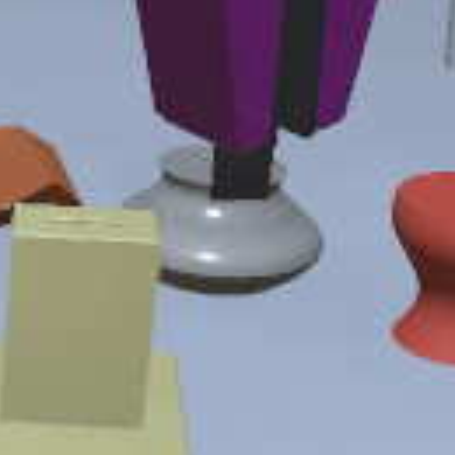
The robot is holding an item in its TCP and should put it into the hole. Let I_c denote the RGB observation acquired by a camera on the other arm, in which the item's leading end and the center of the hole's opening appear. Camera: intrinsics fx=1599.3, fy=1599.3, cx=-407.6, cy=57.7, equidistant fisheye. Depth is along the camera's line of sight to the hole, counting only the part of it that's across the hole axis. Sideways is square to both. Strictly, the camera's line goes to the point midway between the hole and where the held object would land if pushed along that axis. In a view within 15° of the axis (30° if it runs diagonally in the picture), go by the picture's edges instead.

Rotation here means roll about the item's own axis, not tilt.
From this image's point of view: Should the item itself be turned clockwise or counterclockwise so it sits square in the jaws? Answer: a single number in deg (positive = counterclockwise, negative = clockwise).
27

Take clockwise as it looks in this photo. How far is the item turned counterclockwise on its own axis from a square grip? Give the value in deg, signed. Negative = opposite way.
-27

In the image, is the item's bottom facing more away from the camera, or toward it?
Away
